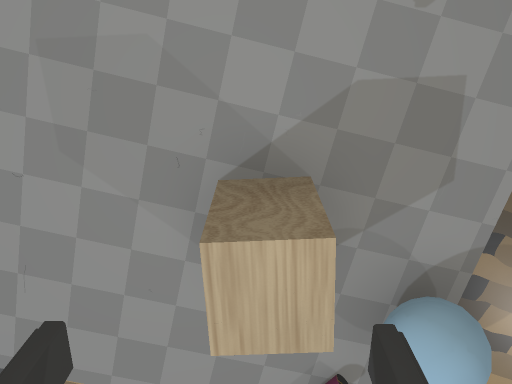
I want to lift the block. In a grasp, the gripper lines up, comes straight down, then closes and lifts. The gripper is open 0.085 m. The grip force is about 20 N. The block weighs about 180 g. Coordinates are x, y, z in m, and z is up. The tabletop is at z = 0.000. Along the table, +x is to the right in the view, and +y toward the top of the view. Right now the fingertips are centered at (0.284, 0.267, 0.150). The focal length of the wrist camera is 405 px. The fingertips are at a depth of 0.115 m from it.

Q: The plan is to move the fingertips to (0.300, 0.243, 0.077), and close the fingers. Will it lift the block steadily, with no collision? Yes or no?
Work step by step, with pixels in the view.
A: Open fingertips: (179, 281) and (358, 282)
Their height above the table: 0.077 m
Way in: clear.
The fingers overlap it by 0.011 m from their tips.
Width at the pads: 0.058 m
Once gripped, the pads press on it head-on.
Weight: about 180 g
Center of mass: (267, 253), 0.003 m horizontally from the middle of where it's gripped
The pads can hold that.
Answer: Yes
